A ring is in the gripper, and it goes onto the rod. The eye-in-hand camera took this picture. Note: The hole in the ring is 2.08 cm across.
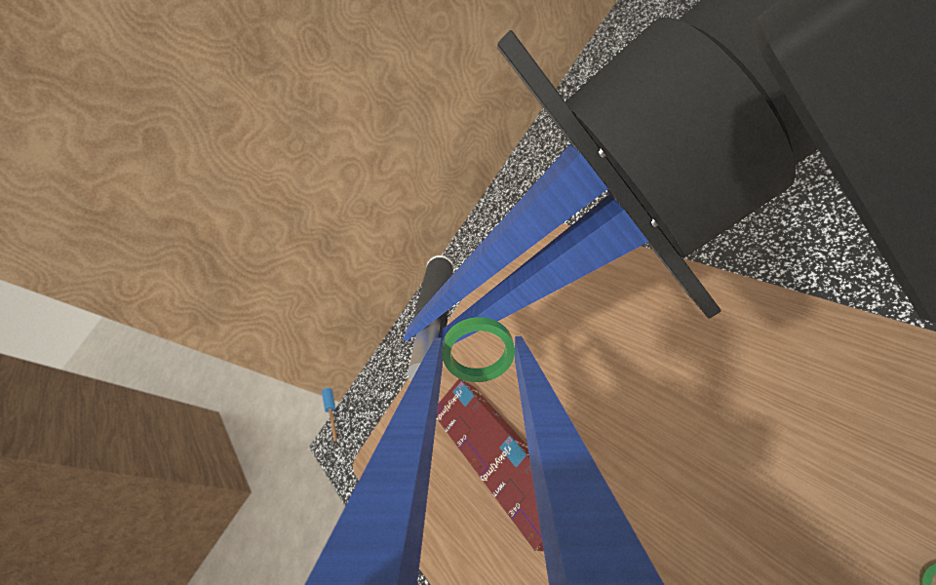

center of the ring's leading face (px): (477, 346)
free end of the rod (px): (420, 373)
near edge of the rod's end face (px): (420, 363)
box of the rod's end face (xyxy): [407, 362, 433, 384]
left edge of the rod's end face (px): (407, 372)
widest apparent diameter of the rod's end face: 26 px
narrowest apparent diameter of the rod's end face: 21 px
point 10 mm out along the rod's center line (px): (417, 389)
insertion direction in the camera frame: [0.01, -0.43, 0.90]
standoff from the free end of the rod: 4.6 mm
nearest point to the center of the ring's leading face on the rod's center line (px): (419, 380)
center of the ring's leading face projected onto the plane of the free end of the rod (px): (477, 340)
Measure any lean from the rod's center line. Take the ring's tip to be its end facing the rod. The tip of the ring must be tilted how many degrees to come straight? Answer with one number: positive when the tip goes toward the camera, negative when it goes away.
-4°
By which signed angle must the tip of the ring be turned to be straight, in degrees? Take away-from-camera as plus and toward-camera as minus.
+4°
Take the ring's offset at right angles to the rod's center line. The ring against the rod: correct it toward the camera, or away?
away
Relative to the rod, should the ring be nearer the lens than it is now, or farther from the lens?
Farther
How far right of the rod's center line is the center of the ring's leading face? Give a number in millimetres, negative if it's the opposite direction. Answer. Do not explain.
21.3
